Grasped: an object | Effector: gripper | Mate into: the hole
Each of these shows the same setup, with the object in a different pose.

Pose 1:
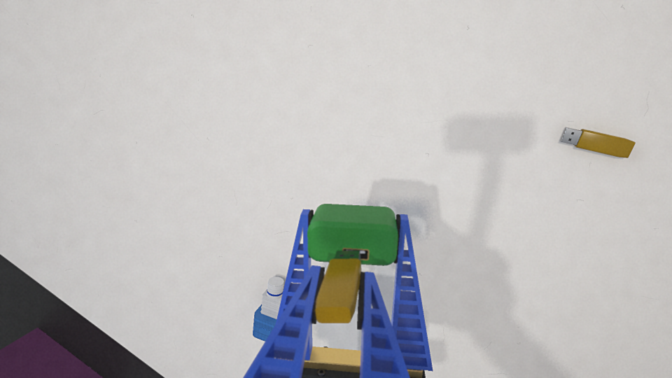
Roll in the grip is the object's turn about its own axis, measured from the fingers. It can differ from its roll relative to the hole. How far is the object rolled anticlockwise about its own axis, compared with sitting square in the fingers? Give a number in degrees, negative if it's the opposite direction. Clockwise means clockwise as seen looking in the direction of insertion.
11
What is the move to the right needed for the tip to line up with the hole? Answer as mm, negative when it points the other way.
4
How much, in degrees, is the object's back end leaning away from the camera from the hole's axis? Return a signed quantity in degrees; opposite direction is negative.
0
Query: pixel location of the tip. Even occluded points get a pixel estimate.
(348, 254)
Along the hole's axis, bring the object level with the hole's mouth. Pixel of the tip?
(348, 253)

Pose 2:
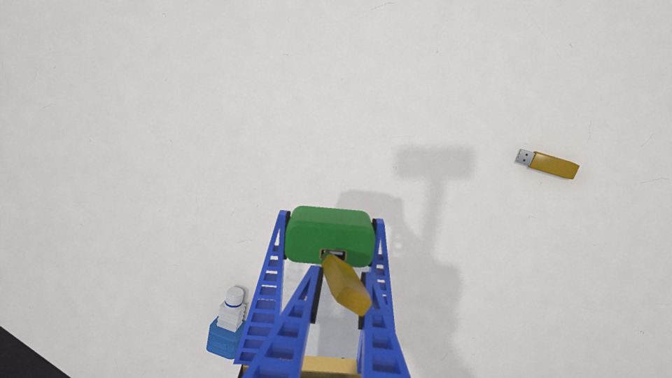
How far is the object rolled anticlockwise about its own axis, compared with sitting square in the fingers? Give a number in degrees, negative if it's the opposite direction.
-29
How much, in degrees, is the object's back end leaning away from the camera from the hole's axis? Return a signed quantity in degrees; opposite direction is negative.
-7
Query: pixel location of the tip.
(333, 259)
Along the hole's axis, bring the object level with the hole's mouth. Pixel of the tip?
(333, 257)

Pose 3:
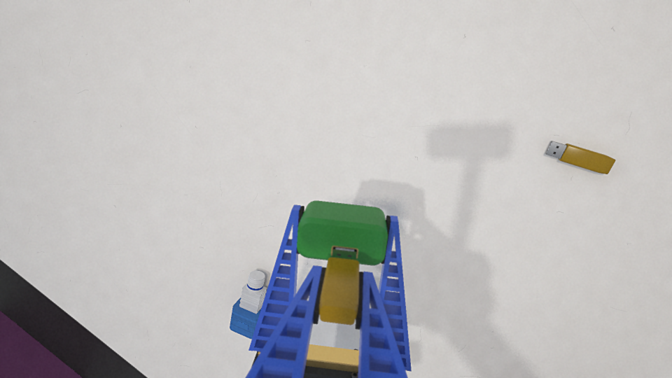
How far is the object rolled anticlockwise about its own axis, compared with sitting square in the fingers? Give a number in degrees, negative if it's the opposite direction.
0
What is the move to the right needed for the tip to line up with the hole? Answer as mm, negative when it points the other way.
0
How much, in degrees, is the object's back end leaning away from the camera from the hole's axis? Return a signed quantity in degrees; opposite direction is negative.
0
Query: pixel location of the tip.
(344, 254)
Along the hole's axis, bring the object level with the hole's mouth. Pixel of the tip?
(344, 252)

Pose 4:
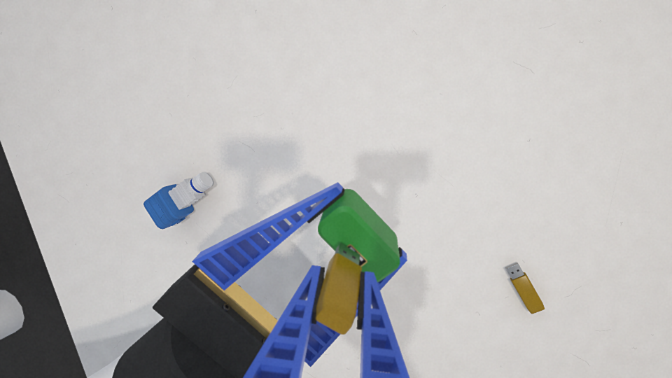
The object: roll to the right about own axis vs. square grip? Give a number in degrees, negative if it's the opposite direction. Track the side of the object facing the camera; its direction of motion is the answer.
26
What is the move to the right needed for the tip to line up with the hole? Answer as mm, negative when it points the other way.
4
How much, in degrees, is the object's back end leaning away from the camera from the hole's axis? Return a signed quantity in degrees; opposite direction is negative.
3
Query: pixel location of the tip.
(348, 251)
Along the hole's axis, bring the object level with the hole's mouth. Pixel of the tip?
(348, 248)

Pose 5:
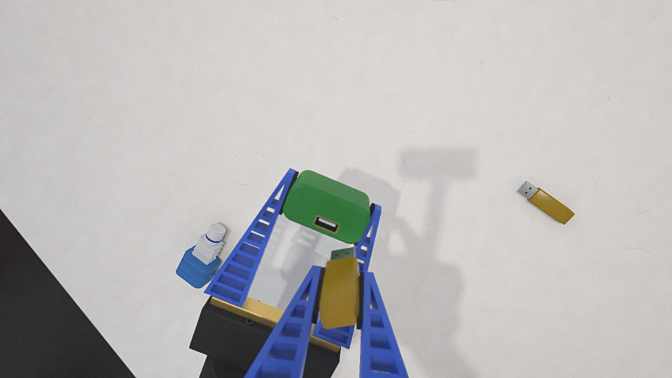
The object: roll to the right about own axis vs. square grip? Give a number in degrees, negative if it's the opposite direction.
-18
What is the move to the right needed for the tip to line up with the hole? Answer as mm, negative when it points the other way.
-11
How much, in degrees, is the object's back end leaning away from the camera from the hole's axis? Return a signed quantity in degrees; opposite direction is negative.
2
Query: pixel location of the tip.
(343, 252)
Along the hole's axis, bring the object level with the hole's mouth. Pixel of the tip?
(345, 239)

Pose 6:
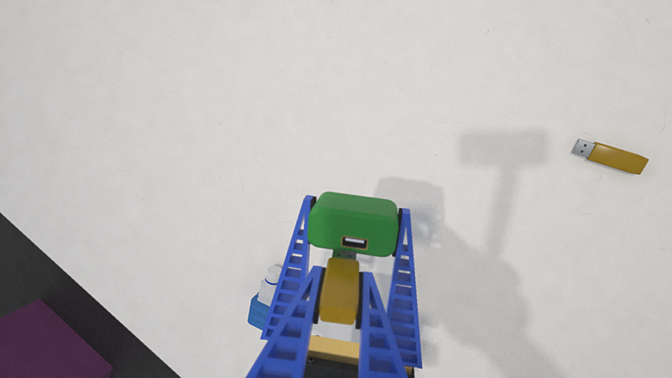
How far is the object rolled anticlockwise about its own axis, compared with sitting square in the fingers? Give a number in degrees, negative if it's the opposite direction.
0
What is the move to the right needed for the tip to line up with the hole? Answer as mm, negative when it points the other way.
4
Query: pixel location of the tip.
(344, 254)
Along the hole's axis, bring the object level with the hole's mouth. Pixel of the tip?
(345, 251)

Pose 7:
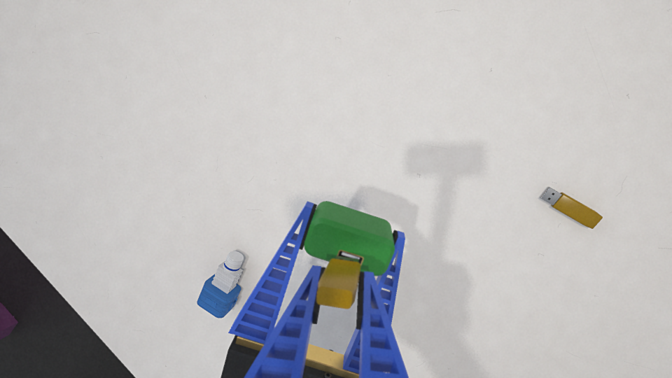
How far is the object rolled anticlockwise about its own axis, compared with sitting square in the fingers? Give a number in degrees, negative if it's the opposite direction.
0
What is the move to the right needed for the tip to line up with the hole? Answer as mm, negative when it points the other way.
1
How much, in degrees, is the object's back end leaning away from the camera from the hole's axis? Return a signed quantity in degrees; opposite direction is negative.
-13
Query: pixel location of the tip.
(346, 261)
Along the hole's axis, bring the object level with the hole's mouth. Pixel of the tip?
(347, 257)

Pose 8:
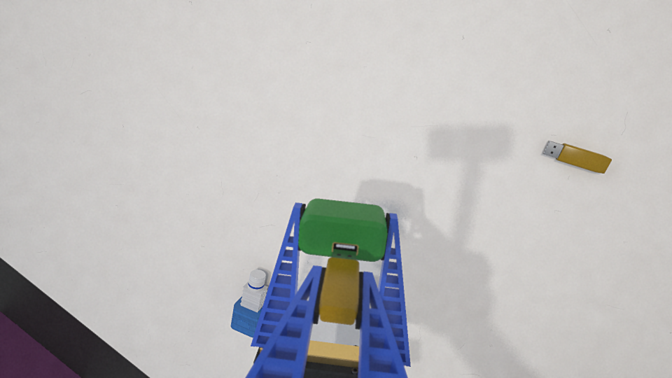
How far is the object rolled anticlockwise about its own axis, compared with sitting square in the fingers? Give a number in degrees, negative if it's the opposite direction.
0
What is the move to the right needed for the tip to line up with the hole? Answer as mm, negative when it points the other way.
0
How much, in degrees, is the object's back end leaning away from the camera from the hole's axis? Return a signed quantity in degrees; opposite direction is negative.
0
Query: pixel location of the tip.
(344, 254)
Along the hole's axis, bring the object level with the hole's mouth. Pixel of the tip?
(345, 248)
